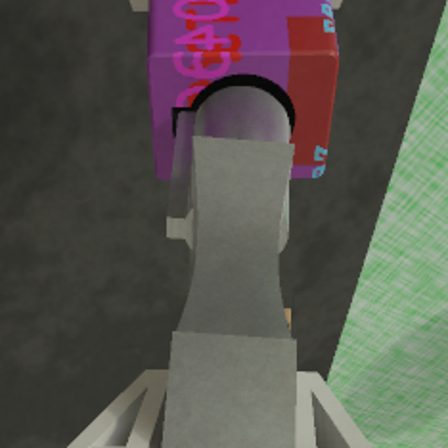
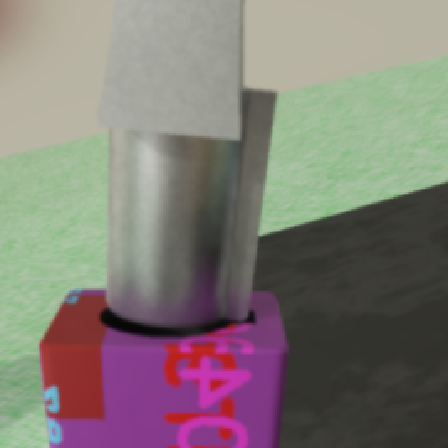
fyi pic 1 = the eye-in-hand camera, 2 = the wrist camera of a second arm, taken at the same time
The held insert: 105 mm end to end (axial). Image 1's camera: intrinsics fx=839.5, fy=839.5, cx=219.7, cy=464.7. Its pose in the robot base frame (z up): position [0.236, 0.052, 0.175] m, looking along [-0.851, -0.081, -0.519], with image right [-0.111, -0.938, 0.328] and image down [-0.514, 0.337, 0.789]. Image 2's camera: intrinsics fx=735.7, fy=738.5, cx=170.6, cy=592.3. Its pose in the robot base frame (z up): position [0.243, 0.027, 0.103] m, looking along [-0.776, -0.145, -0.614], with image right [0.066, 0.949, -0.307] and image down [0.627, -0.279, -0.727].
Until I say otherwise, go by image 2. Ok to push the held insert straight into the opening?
Not yet. Tilt the held insert's tail end 4.0° to the left, pivoting on its tip. Twist it 2.9° anticlockwise, as seen from its tail end. Then push it straight in.
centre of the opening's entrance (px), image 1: [241, 122]
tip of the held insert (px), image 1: [241, 126]
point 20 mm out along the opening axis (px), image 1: [246, 224]
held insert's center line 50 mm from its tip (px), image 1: [226, 420]
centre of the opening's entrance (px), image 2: [167, 315]
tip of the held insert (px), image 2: [167, 308]
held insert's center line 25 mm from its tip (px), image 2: [185, 27]
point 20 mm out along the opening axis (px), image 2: [167, 102]
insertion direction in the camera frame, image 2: [0.00, 0.80, 0.60]
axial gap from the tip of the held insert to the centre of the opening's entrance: 0.8 mm
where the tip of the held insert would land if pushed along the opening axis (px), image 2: [167, 315]
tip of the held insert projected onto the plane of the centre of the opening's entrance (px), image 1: [241, 122]
